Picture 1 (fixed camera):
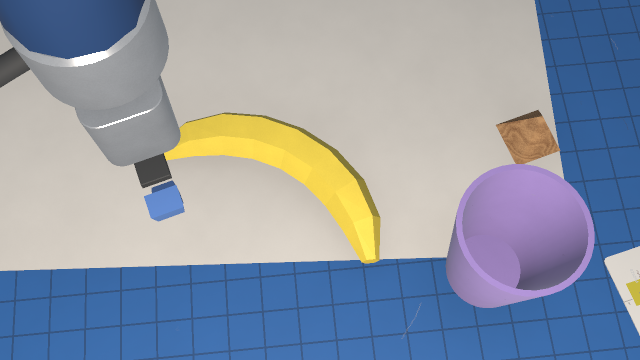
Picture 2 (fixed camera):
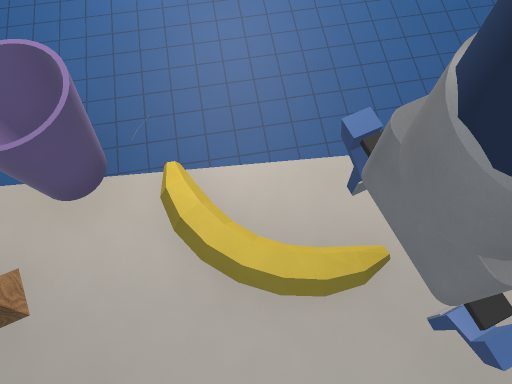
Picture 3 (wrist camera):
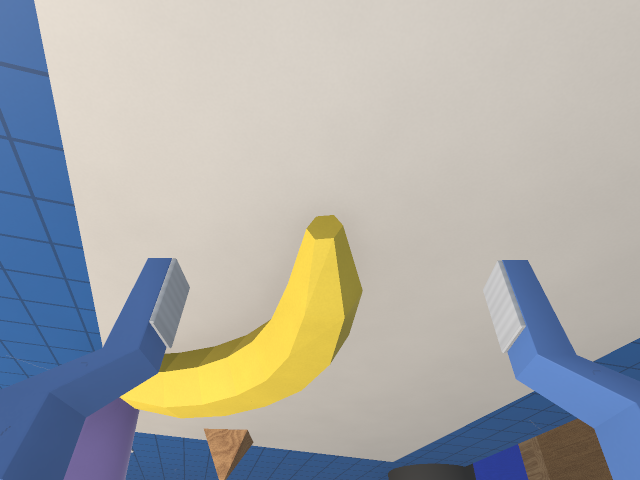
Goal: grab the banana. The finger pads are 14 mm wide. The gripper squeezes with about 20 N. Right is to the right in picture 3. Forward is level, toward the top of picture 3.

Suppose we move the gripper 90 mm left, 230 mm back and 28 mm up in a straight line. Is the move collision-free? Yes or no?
No
